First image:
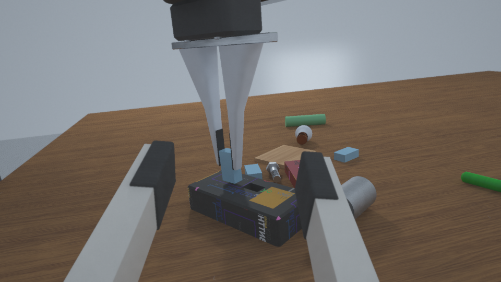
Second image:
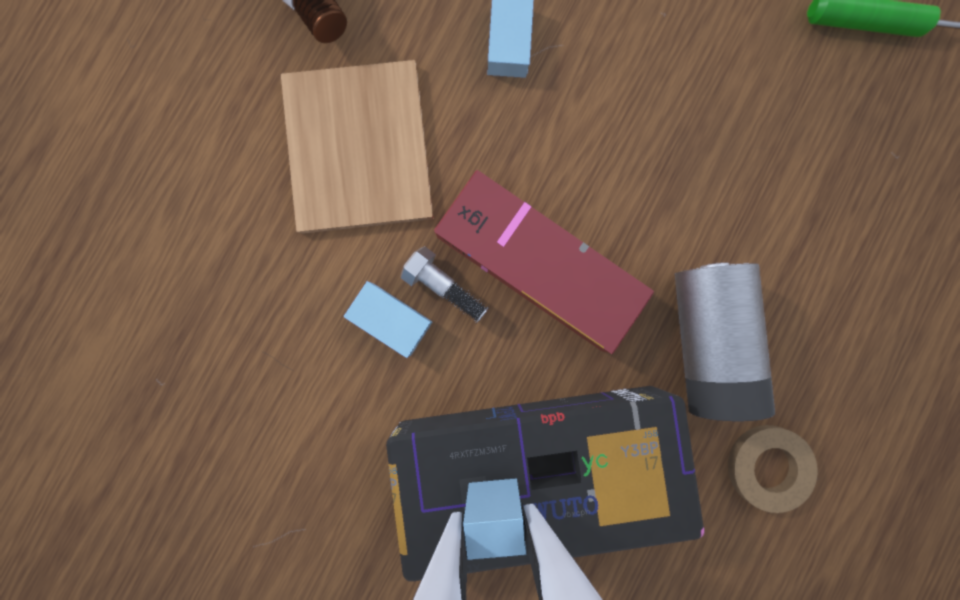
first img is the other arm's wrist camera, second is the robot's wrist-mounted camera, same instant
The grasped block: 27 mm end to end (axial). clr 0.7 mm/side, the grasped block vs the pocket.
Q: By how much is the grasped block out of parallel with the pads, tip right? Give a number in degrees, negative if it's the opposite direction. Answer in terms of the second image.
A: 2.5
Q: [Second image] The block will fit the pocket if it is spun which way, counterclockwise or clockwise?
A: counterclockwise
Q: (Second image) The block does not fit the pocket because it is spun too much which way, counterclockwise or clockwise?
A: clockwise
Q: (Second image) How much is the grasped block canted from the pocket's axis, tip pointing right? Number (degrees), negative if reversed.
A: 2.5
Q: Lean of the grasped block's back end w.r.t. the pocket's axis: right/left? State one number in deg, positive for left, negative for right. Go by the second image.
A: 2.5
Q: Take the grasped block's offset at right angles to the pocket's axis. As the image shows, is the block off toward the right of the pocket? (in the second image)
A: No
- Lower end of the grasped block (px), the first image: (232, 180)
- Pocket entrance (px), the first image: (253, 187)
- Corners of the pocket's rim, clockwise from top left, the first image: (242, 187), (250, 182), (265, 187), (257, 192)
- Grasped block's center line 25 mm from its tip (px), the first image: (229, 152)
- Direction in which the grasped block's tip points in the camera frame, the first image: [0.10, 0.96, 0.26]
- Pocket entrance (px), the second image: (554, 470)
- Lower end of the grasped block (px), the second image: (494, 495)
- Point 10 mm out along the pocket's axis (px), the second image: (560, 482)
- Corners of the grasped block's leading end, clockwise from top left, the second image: (469, 482), (516, 478), (519, 507), (471, 511)
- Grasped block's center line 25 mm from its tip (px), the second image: (494, 535)
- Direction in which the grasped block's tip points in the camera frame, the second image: [0.03, 0.03, 1.00]
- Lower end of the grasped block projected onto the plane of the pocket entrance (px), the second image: (493, 491)
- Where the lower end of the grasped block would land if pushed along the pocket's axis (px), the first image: (232, 183)
